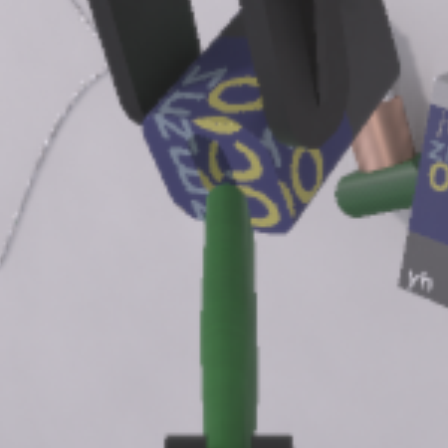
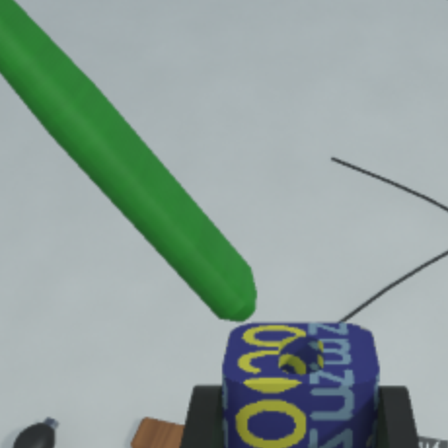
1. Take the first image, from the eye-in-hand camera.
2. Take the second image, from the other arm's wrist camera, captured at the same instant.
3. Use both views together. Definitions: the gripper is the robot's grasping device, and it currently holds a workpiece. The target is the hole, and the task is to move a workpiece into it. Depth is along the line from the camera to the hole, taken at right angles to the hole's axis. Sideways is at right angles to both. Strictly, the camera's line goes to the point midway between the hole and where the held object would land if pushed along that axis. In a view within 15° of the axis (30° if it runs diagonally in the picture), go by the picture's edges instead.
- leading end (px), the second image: [247, 305]
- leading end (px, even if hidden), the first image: [230, 212]
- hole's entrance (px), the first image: [213, 169]
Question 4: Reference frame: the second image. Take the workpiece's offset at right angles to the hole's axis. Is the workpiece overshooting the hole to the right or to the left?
left
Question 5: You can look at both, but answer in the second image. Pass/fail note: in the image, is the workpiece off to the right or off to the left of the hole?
Off to the left
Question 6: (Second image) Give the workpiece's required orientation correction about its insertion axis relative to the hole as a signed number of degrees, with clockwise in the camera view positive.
-4.0°
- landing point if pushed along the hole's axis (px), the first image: [258, 176]
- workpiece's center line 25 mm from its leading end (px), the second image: [162, 210]
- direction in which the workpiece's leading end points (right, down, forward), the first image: [-0.01, -0.48, 0.87]
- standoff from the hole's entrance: 10.2 mm
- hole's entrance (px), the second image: [301, 354]
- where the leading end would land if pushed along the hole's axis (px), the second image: [247, 354]
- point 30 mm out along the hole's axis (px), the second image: [302, 205]
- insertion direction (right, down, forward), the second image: [-0.02, 0.94, 0.33]
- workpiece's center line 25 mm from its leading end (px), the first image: [230, 283]
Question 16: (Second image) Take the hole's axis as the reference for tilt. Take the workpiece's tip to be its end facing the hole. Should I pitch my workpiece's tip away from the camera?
No.
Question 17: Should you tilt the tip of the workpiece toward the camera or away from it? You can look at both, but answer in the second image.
toward
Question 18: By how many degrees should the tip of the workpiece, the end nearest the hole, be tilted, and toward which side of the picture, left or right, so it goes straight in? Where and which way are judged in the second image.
35.0° to the left
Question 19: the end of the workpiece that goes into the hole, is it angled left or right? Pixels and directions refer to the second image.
right
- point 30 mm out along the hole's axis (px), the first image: [127, 278]
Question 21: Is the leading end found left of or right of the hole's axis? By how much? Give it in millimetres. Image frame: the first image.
7.4 mm right
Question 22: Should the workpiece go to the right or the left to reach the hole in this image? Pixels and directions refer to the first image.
The left
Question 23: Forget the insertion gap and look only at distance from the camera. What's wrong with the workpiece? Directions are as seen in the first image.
Too close to the camera.
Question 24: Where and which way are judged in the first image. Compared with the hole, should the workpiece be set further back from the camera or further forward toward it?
Further back
